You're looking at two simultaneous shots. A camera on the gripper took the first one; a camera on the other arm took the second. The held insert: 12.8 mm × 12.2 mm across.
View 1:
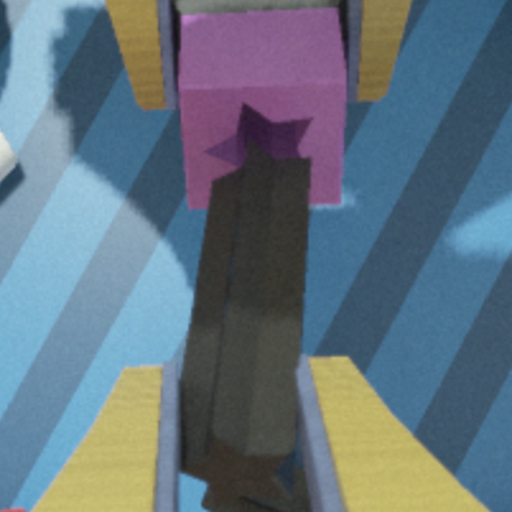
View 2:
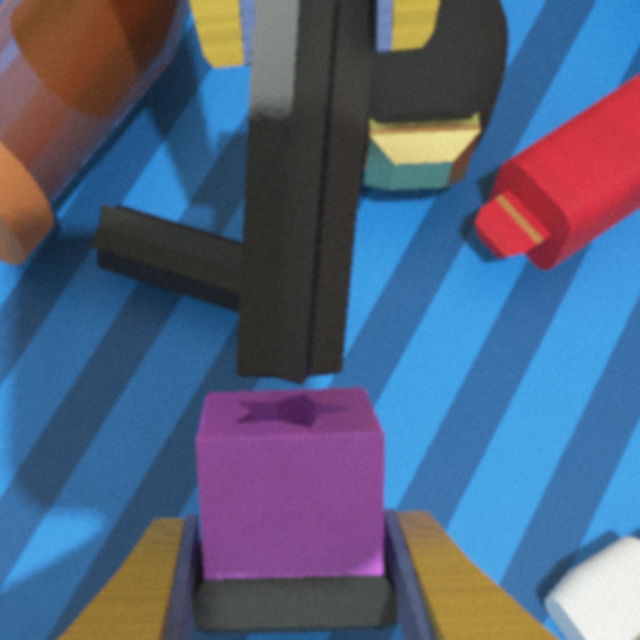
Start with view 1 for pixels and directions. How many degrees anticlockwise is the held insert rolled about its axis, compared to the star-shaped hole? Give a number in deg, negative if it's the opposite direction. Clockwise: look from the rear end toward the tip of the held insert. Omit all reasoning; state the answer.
-1
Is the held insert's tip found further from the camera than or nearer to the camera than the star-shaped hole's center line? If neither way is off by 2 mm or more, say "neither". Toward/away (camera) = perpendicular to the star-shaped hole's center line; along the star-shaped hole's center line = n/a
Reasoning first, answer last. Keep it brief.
View 1: tip at (266, 179), star-shaped hole at (263, 149)
View 2: tip at (283, 371), star-shaped hole at (287, 410)
Let g be the gap along the axis, d the offset away from view 1's camera, and s the offset to the right in view 1
s ≈ 0.3 mm
In view 1 it looks 3.7 mm out along the axis: 0.6 g + 0.8 d = 3.7
In view 2 it looks 4.4 mm out along the axis: 0.96 g + 0.27 d - 0.01 s = 4.4
Solving: g = 4.2 mm, d = 1.5 mm
Answer: neither
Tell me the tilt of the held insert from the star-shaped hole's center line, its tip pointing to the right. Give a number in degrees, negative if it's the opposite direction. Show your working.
Tip at (266, 179)
30 mm back along its center line: (248, 357)
If it were straight, that would be at (274, 358)
The difference has a component of 26.6 px to the left
At about 9.61 px/mm, that's 26.6 / 9.61 = 2.8 mm
Its rear end leans asin(2.8 / 30) = 5° that way, so its tip points to the right
Answer: +5
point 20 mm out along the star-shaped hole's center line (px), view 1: (267, 256)
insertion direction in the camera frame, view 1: [0.04, -0.72, 0.70]
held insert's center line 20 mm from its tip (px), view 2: (296, 189)
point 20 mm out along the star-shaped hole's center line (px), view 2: (283, 230)
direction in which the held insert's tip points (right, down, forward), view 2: [-0.05, 0.93, 0.37]
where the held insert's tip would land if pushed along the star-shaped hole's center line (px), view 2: (284, 406)
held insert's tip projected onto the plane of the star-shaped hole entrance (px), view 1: (265, 159)
